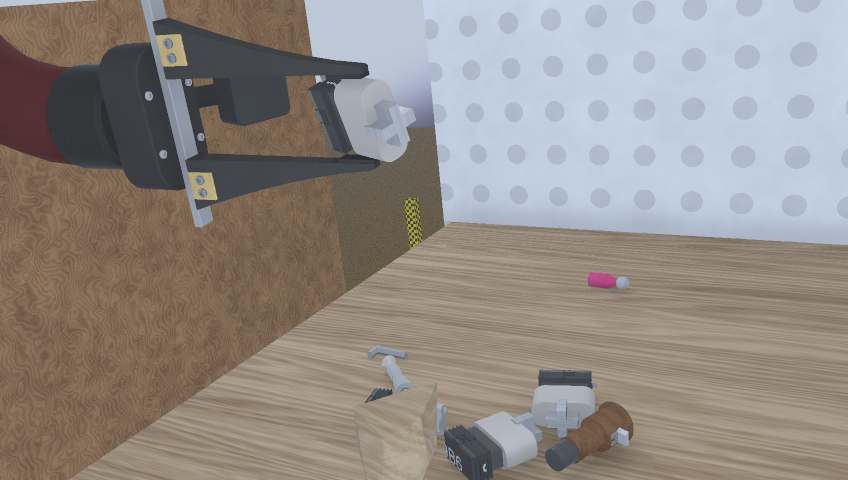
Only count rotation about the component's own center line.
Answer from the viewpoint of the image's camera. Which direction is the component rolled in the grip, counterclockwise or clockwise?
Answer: Counterclockwise

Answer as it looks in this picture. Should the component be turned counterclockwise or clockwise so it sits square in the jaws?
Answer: Clockwise

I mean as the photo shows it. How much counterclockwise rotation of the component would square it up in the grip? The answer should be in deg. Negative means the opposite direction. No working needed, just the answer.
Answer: -15.0
